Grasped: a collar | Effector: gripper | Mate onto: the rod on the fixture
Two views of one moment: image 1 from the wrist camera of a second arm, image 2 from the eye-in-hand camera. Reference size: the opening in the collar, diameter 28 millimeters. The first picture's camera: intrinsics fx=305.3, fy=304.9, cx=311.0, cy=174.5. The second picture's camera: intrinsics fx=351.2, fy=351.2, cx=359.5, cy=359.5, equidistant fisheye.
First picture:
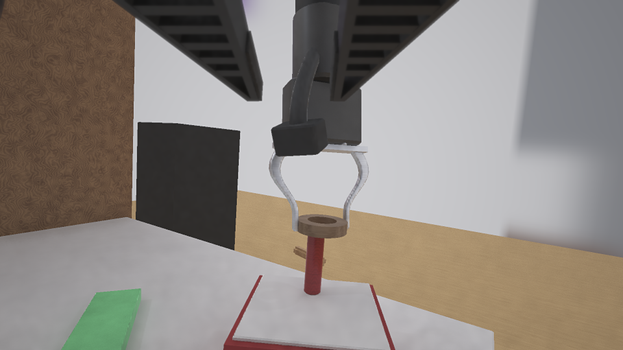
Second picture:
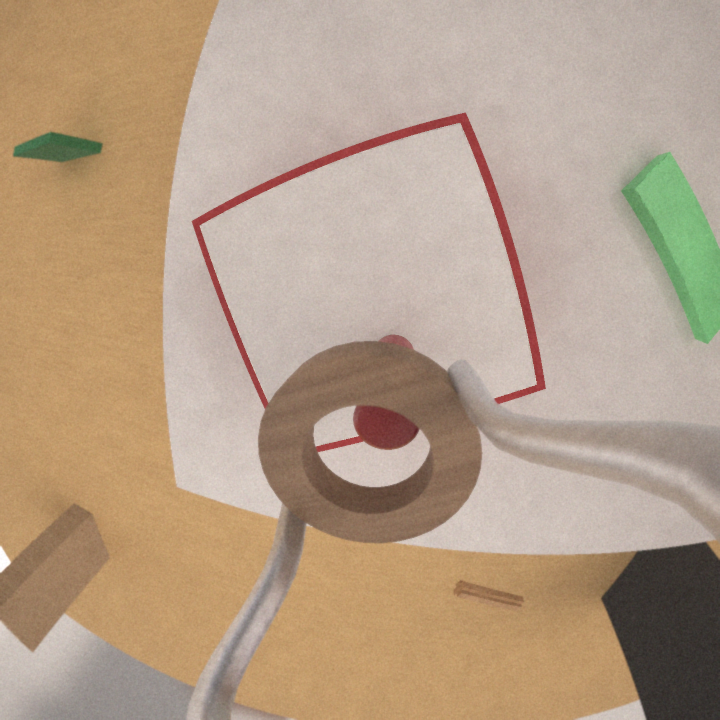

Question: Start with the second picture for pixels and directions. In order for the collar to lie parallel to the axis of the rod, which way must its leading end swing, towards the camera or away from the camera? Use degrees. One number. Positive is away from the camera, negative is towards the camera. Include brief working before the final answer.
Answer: If it were straight, the collar would be seen about 31° from end-on
It's seen about 31° from end-on
Its rear end leans 31 - 31 = 0°
Answer: 0
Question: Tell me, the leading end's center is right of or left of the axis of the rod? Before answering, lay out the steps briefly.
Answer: Leading end at (371, 440), rod at (386, 423)
Gap along the axis ≈ 1.6 mm
Pushed straight on, it lands at (372, 437)
Its miss has a component of 12.6 px left
Scale that way ≈ 4.22 px/mm
Offset = 12.6 / 4.22 = 3.0 mm
Answer: Left
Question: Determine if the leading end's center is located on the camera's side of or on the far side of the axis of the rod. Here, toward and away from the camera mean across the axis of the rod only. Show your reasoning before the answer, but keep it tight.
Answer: The second picture: leading end at (371, 440), rod at (386, 423)
The first picture: leading end at (321, 230), rod at (316, 232)
Let g be the gap along the axis, d the offset away from the second picture's camera, and s the offset to the right in the second picture
s ≈ -3.0 mm
In the second picture it looks 4.4 mm out along the axis: 0.46 g + 0.89 d + 0.03 s = 4.4
In the first picture it looks 2.2 mm out along the axis: 0.96 g + 0.24 d + 0.12 s = 2.2
Solving: g = 1.6 mm, d = 4.2 mm
Answer: Far side
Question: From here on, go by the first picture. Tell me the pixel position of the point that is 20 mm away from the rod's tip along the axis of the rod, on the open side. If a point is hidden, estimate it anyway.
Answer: (317, 212)
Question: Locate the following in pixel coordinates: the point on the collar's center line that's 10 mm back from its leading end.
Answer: (322, 220)
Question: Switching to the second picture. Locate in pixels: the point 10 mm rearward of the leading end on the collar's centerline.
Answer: (367, 464)
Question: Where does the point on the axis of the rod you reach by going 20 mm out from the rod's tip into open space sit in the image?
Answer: (381, 472)
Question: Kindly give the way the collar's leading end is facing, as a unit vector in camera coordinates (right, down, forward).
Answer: [0.12, -0.30, 0.95]
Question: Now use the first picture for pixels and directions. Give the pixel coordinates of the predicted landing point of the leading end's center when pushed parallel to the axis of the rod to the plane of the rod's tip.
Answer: (321, 232)
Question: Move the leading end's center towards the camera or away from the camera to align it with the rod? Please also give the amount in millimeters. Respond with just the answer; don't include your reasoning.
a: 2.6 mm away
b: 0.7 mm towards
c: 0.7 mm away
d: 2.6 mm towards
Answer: d
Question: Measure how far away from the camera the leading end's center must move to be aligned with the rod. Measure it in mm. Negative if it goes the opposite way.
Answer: -2.6
